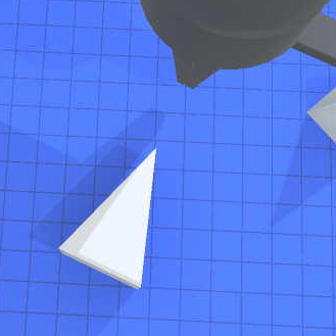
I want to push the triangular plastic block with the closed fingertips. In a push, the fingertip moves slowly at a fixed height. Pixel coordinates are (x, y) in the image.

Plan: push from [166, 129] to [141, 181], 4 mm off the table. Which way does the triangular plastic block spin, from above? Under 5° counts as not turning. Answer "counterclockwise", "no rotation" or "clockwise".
no rotation
